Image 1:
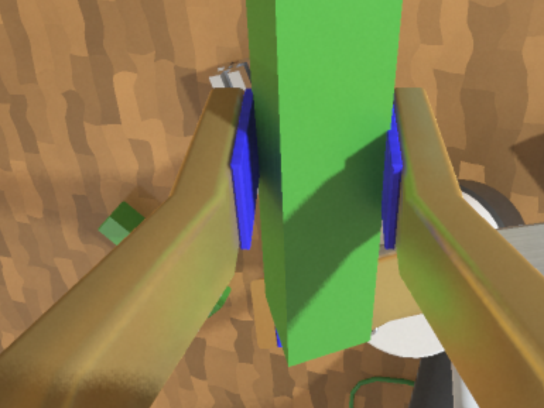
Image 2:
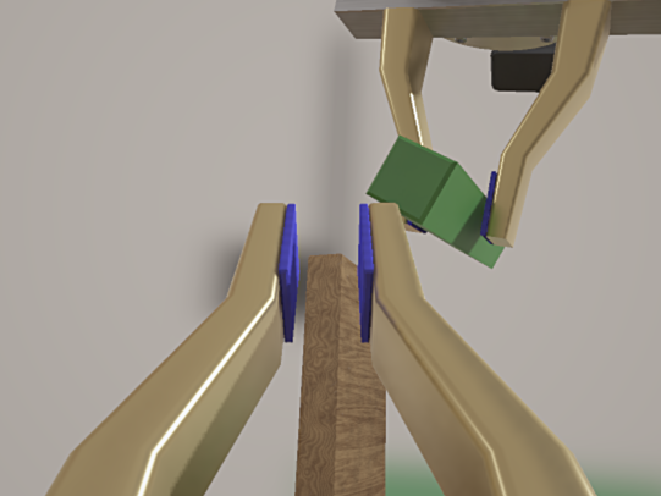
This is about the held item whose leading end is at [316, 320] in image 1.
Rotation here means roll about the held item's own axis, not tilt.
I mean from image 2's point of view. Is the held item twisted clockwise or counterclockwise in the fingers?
Clockwise

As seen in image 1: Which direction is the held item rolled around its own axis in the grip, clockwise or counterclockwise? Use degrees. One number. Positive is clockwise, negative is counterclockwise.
-20

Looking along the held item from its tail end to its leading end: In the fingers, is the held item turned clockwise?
No
